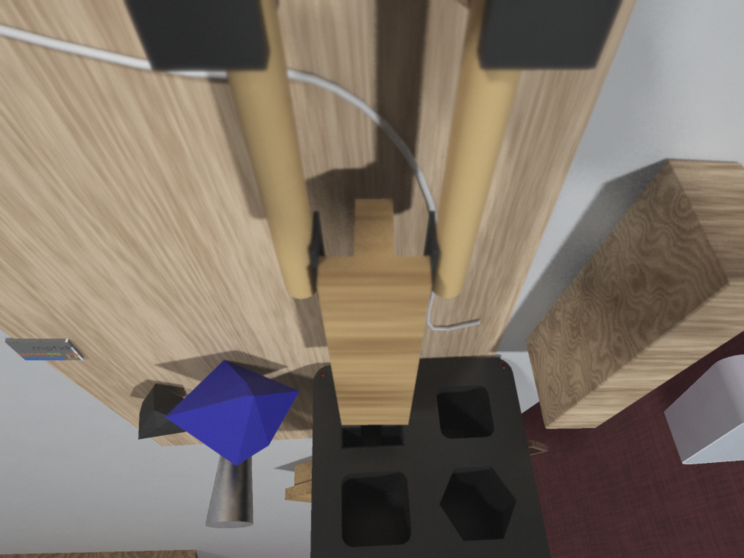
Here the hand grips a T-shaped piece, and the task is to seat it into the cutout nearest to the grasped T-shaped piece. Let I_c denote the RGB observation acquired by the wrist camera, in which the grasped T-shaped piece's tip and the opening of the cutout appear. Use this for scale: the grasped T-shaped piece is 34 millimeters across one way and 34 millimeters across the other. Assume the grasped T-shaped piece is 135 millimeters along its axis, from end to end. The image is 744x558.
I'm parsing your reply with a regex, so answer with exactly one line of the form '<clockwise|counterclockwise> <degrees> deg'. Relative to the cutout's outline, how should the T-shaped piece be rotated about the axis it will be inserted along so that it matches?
counterclockwise 3 deg
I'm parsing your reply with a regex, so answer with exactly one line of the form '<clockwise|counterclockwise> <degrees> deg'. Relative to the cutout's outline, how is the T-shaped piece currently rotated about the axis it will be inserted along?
clockwise 3 deg
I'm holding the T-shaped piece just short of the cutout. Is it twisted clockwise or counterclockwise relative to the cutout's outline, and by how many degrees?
Clockwise, 3 degrees.
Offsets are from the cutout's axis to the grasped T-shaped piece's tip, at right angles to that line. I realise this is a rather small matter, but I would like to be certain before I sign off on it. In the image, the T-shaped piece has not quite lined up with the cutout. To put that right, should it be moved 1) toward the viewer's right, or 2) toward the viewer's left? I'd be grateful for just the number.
2
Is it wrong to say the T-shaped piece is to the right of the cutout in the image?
No
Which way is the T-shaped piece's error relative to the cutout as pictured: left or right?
Right
